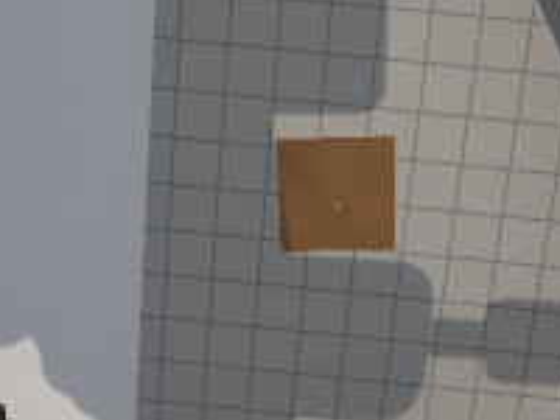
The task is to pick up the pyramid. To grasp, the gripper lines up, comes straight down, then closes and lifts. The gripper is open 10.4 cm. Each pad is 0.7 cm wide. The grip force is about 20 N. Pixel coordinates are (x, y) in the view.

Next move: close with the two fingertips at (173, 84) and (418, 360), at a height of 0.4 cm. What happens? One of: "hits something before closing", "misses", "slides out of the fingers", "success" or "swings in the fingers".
slides out of the fingers
